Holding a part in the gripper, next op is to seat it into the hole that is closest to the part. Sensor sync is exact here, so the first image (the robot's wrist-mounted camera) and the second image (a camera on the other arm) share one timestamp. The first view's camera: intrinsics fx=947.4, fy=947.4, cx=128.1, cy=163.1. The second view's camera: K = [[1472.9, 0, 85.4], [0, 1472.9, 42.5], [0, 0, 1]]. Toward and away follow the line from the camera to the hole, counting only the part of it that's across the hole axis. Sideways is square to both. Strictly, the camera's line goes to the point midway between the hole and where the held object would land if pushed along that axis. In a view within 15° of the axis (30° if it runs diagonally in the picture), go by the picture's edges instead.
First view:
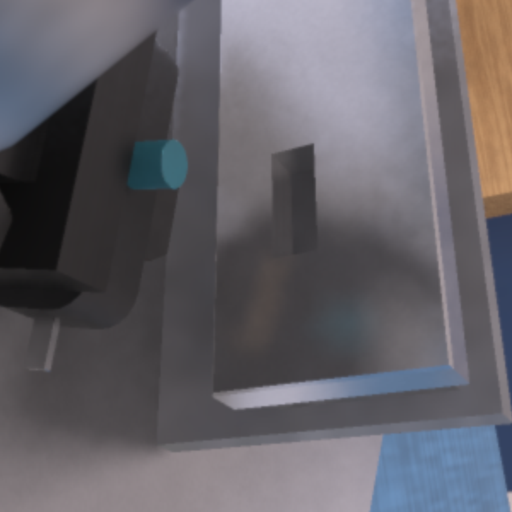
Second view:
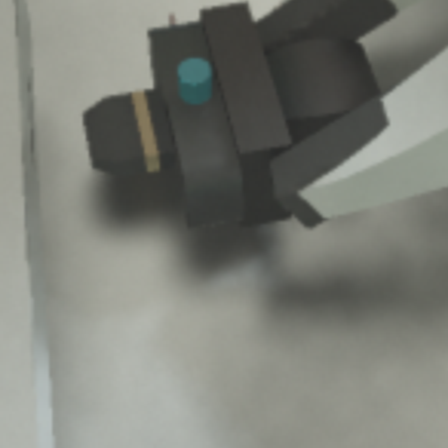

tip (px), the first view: (163, 219)
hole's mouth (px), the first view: (293, 199)
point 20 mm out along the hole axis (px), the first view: (229, 136)
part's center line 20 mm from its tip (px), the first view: (85, 171)
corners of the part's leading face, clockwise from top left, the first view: (160, 185), (179, 185), (167, 254), (148, 253)
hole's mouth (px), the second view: (31, 122)
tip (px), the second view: (86, 140)
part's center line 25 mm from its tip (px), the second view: (217, 117)
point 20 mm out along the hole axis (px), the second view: (144, 112)
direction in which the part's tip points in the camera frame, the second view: [-0.98, 0.17, -0.03]
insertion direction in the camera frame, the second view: [-1.00, 0.09, 0.02]
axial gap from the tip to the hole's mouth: 9.1 mm
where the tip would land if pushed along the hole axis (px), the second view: (38, 144)
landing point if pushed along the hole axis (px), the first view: (194, 243)

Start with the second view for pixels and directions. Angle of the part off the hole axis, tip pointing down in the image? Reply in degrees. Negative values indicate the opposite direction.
5

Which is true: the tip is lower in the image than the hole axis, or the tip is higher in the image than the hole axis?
lower

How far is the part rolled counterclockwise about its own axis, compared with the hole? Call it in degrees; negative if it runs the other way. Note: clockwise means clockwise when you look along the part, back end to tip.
-12

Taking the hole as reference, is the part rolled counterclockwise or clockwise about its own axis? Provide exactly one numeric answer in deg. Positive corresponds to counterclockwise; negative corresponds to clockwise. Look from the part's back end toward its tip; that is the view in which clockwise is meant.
-12

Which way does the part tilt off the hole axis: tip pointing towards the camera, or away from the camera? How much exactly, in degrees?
2° towards

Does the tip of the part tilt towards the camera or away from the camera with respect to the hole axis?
towards

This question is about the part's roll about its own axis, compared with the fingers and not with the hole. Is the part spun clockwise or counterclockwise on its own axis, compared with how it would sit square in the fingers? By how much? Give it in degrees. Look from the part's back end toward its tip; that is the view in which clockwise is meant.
11° counterclockwise

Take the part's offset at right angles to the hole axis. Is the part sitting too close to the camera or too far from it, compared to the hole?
Too far

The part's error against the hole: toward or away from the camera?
Away
